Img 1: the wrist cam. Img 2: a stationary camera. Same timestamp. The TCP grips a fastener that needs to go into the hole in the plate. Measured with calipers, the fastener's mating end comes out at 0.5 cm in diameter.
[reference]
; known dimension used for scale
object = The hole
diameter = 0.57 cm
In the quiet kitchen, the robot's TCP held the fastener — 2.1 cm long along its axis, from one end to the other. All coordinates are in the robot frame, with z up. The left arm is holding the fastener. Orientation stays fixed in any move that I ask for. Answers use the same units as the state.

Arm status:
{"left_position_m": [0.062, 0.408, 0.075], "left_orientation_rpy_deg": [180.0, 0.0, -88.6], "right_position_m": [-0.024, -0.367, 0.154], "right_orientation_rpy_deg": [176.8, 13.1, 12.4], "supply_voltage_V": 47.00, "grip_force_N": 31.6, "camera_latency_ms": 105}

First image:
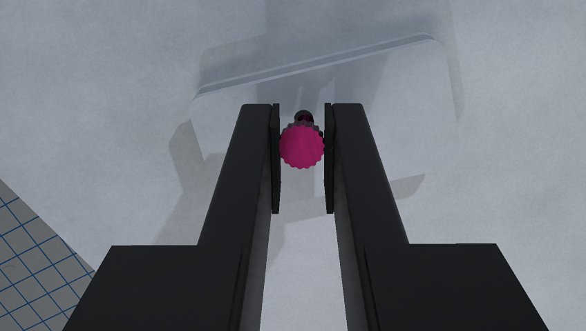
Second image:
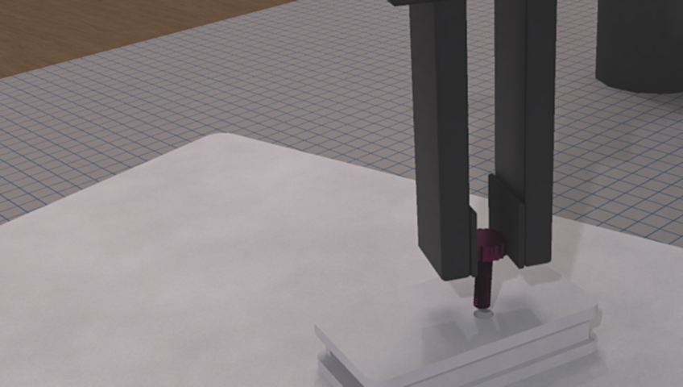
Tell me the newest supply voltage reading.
47.00 V
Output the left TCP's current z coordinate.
0.075
